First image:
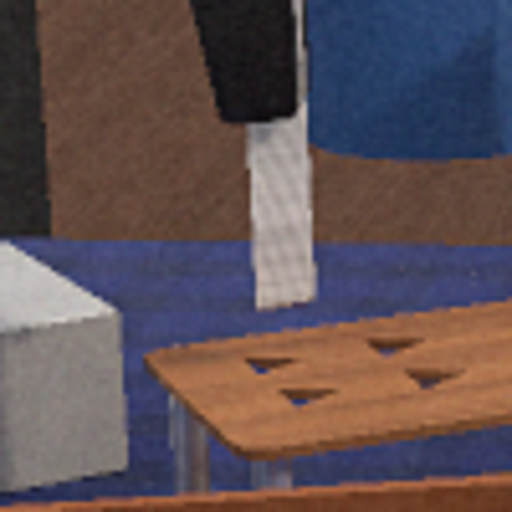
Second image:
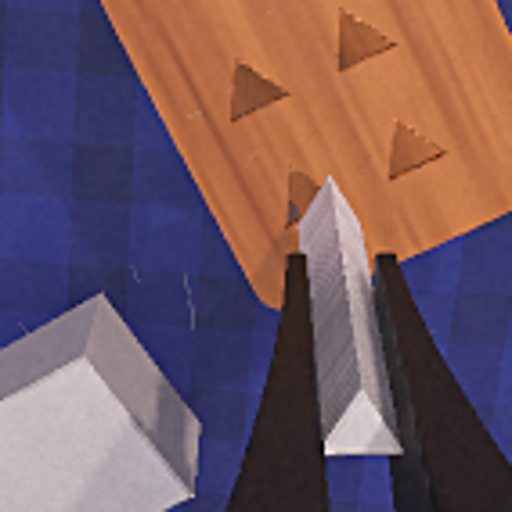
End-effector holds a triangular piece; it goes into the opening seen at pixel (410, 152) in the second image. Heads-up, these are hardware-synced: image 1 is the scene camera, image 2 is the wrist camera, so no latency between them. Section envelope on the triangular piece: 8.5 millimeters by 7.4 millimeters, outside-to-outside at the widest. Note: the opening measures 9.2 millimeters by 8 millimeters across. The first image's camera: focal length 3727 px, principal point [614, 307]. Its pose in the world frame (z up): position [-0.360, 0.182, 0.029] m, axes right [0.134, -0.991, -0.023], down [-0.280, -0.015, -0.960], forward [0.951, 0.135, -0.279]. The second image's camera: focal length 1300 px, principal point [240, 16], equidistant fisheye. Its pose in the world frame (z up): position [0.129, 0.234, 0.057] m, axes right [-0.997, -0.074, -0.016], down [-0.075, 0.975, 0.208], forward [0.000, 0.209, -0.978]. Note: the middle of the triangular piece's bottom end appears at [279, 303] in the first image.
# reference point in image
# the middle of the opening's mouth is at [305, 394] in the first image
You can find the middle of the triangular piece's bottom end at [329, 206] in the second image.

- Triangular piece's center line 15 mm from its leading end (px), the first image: [274, 196]
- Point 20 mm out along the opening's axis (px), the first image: [298, 249]
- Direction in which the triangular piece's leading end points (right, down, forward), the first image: [0.02, 0.96, 0.28]
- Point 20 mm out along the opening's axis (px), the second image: [427, 199]
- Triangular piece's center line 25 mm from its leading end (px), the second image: [339, 278]
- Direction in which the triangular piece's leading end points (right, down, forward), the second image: [0.02, -0.21, 0.98]
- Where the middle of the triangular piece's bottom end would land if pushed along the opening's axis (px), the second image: [325, 184]
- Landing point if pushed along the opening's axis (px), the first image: [282, 367]
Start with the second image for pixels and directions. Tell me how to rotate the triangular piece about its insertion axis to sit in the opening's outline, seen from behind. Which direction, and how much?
Counterclockwise, 26 degrees
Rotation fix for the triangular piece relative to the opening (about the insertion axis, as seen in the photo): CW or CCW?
CCW
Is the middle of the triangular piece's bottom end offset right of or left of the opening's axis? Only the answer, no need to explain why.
Left
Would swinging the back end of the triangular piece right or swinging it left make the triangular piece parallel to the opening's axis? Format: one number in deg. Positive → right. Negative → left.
0
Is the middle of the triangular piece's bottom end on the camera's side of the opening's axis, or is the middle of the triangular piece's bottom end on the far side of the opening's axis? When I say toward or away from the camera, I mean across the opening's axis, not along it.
Far side
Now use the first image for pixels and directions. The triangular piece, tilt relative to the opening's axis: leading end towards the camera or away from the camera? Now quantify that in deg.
0°
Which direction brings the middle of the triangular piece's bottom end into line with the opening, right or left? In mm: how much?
3 mm right
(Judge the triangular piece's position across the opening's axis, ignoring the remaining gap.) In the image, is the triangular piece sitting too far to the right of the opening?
No
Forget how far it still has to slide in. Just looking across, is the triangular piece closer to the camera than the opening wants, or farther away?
farther away
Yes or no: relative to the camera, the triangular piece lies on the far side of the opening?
Yes
